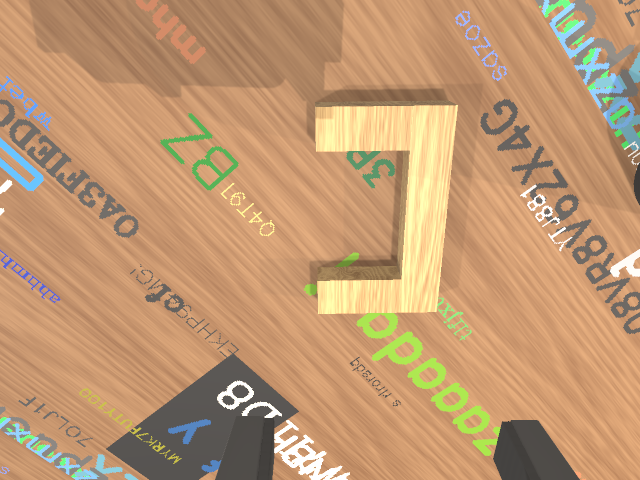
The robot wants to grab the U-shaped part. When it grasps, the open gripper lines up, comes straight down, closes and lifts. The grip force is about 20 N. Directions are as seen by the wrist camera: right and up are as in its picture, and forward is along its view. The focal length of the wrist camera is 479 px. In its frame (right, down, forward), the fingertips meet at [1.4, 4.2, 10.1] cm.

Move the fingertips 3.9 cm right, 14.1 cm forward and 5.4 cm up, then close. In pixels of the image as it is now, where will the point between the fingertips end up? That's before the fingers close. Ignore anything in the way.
[425, 215]

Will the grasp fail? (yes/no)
no
